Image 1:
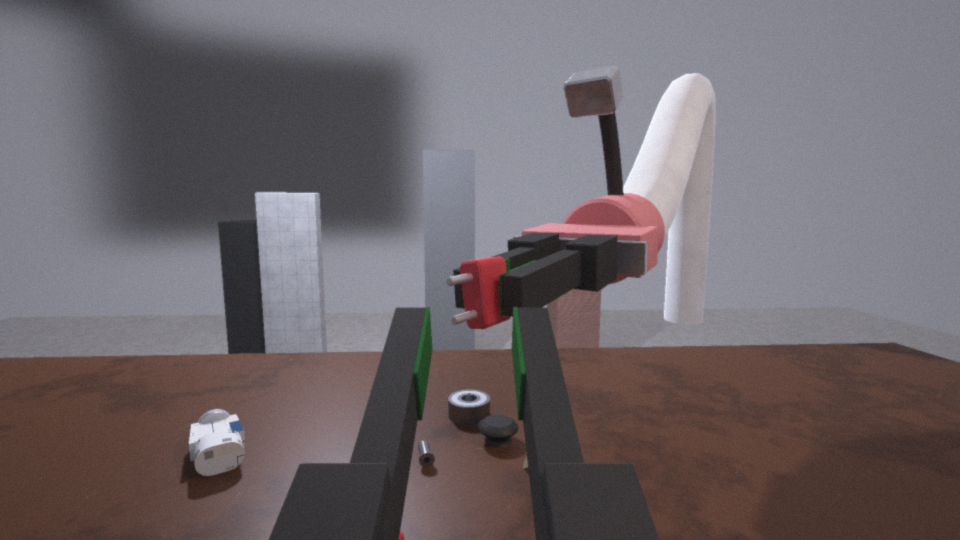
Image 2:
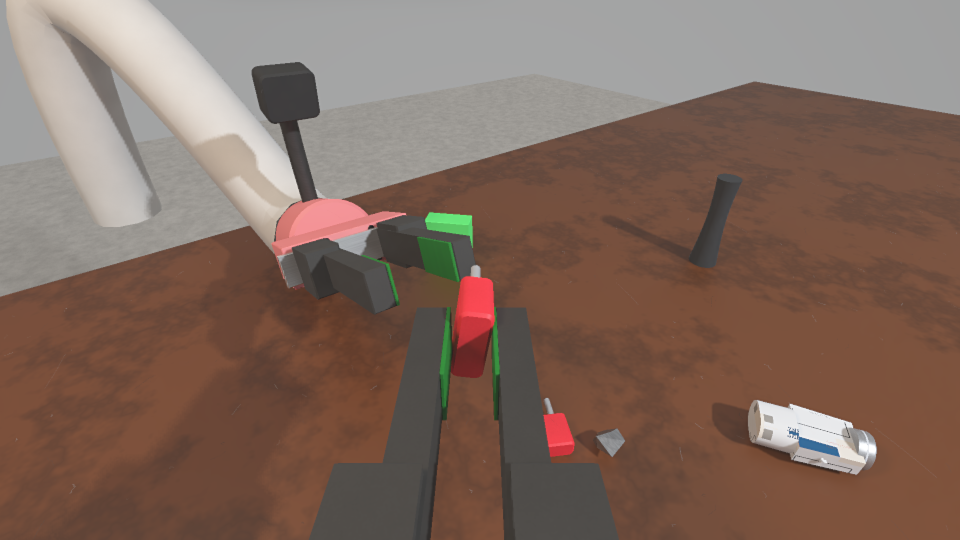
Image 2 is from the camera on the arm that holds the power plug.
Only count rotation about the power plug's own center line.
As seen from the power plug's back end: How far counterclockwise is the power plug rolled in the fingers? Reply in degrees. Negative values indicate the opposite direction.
-8
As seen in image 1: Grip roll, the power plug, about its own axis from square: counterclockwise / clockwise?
counterclockwise
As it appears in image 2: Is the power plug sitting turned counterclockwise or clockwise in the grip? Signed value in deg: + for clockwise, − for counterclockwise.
8
